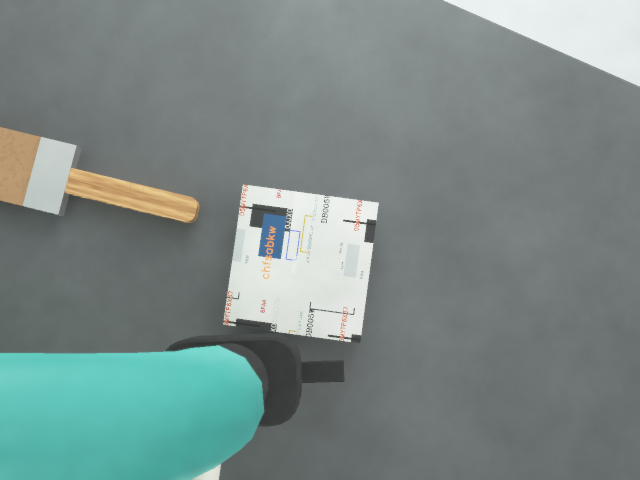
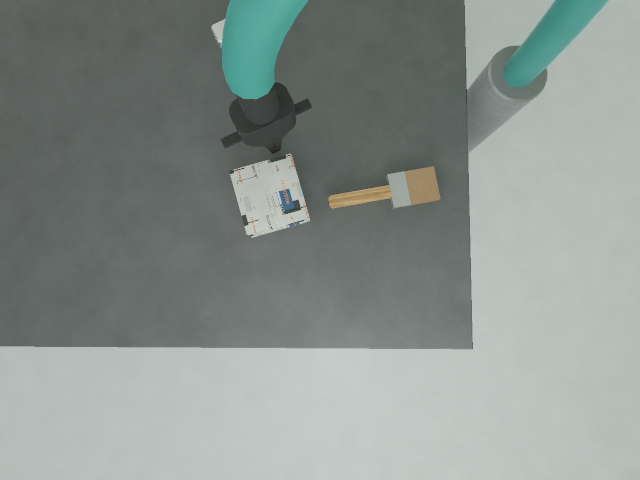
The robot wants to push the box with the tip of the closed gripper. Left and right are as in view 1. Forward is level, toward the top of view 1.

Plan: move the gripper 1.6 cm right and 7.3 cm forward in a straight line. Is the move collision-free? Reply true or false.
false
